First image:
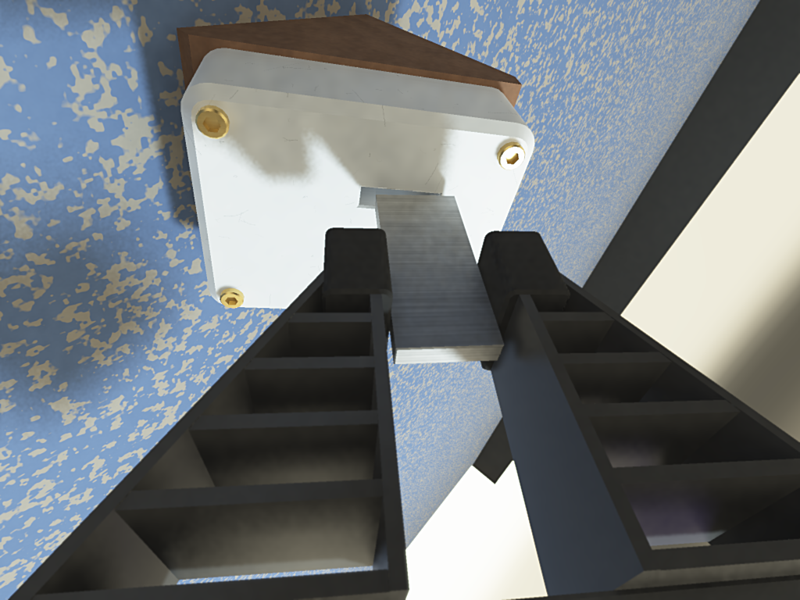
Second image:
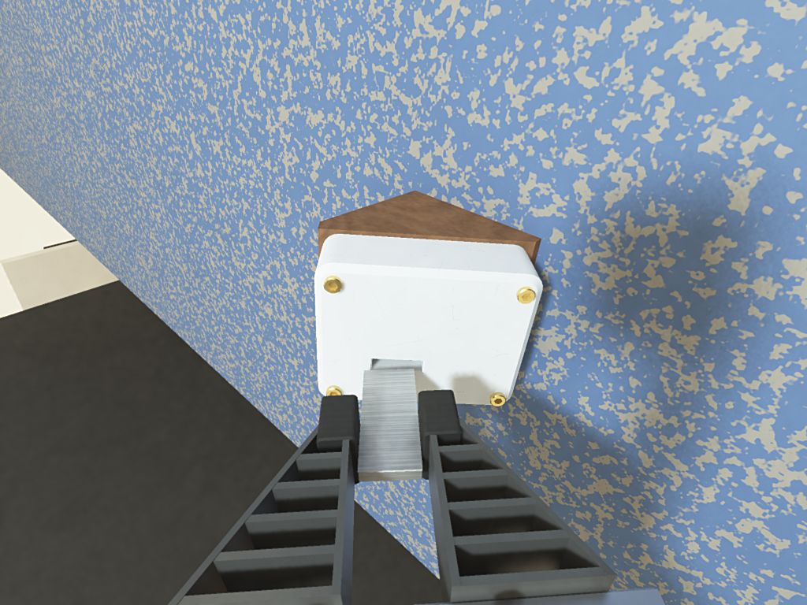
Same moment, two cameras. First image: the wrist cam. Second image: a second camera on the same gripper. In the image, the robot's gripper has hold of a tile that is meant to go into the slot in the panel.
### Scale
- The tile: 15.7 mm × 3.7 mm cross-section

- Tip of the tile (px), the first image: (414, 202)
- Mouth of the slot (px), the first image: (399, 200)
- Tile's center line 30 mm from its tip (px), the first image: (439, 314)
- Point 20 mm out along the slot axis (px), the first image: (413, 263)
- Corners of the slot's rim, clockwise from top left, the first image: (361, 187), (439, 194), (434, 212), (358, 205)
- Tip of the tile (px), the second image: (389, 373)
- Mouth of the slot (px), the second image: (397, 365)
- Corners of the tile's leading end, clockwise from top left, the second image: (363, 369), (414, 368), (414, 377), (364, 379)
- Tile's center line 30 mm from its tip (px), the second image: (390, 450)
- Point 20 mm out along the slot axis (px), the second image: (398, 413)
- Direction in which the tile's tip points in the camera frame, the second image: [-0.03, -0.53, 0.85]
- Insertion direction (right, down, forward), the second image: [-0.02, -0.56, 0.83]
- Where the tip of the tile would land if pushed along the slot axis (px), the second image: (389, 368)
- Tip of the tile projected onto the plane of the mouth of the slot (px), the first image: (412, 195)
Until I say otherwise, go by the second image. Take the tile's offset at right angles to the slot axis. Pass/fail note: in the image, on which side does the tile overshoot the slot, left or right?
Left
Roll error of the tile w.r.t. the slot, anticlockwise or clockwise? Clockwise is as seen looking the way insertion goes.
Anticlockwise
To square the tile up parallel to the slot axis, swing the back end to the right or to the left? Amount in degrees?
Left, 0.8°
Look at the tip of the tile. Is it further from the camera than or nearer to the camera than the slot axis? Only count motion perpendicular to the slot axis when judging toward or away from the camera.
Further
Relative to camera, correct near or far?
Near
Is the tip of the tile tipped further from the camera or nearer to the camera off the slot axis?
Further
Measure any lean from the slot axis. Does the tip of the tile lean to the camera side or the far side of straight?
It leans to the far side, by 2.0°.
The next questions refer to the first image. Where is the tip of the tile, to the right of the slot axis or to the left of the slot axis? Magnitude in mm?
Right, 2.9 mm
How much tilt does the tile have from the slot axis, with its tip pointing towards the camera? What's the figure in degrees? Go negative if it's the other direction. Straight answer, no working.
1.7
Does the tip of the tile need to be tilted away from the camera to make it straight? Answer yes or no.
yes
